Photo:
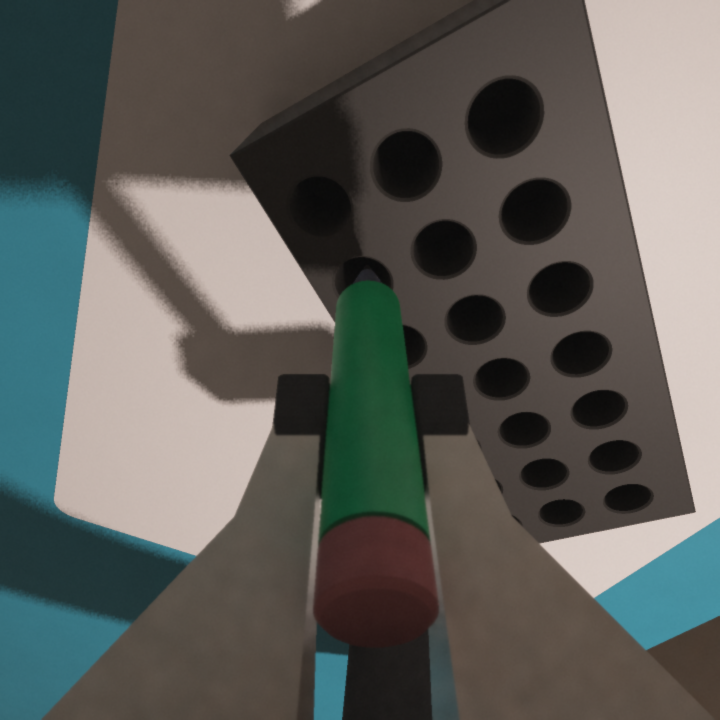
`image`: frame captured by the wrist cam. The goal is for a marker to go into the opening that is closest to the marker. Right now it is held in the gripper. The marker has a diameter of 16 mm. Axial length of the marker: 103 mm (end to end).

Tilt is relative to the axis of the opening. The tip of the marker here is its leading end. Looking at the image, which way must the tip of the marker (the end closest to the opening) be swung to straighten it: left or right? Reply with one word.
right
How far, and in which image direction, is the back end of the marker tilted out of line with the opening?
4° to the right
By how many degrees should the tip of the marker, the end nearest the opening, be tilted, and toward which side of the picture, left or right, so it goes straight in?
4° to the right
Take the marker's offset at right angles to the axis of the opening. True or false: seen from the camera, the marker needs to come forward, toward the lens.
False
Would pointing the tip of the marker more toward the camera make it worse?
No
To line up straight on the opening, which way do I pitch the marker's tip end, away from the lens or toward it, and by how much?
Toward the lens, 3°
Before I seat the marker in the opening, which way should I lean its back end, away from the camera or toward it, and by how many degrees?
Away from the camera, by 3 degrees.
